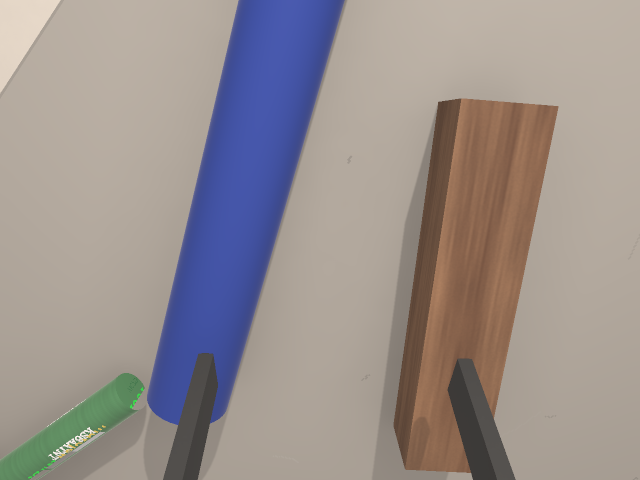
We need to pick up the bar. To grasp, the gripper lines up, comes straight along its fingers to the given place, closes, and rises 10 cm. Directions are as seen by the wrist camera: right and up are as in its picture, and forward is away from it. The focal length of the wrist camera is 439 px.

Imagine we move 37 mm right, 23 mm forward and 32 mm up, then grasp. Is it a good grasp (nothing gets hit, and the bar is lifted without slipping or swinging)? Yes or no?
Yes

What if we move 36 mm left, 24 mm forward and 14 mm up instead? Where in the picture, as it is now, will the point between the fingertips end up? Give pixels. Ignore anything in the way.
(233, 311)

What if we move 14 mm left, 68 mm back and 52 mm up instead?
(259, 169)

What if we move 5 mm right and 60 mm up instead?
(350, 177)

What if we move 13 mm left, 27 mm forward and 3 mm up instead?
(297, 339)
